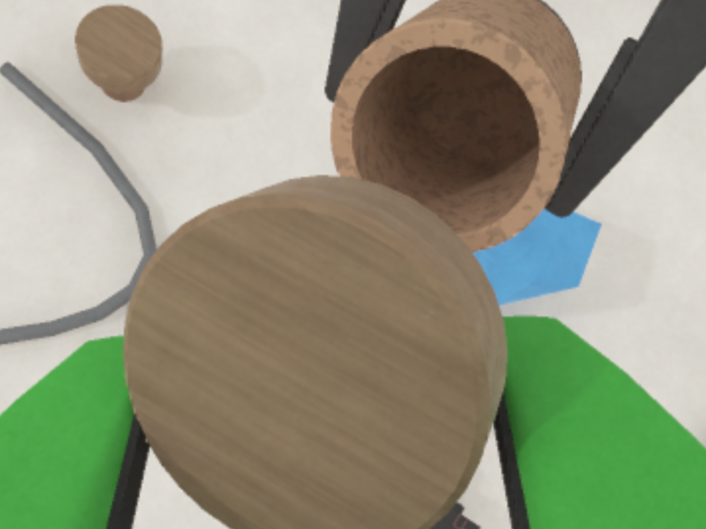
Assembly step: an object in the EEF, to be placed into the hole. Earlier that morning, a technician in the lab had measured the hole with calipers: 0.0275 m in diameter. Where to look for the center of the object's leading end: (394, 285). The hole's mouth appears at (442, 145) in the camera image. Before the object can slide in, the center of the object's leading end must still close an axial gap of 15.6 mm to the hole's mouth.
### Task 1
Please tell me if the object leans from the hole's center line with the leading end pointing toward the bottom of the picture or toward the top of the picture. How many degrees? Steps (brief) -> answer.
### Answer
Leading end at (394, 285)
30 mm back along its center line: (319, 364)
If it were straight, that would be at (321, 411)
The difference has a component of 44.0 px toward the top of the picture
At about 7.94 px/mm, that's 44.0 / 7.94 = 5.5 mm
Its rear end leans asin(5.5 / 30) = 11° that way, so its leading end points toward the bottom of the picture
So: down, 11°
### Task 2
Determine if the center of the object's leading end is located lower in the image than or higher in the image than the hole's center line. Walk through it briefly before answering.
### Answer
Leading end at (394, 285), hole at (442, 145)
Gap along the axis ≈ 15.6 mm
Pushed straight in, it lands at (420, 241)
Its miss has a component of 97.3 px toward the bottom of the picture
Scale that way ≈ 6.34 px/mm
Offset = 97.3 / 6.34 = 15.3 mm
So: lower
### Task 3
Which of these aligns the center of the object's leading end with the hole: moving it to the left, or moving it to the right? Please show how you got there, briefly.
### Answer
Leading end at (394, 285), hole at (442, 145)
Gap along the axis ≈ 15.6 mm
Pushed straight in, it lands at (420, 241)
Its miss has a component of 18.7 px to the left
Scale that way ≈ 6.59 px/mm
Offset = 18.7 / 6.59 = 2.8 mm
So: right
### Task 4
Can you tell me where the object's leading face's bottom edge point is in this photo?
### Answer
(390, 358)
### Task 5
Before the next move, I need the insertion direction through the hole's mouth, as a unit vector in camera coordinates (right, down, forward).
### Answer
[0.27, -0.47, 0.84]
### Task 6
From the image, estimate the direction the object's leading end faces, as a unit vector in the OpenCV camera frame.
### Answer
[0.28, -0.30, 0.91]
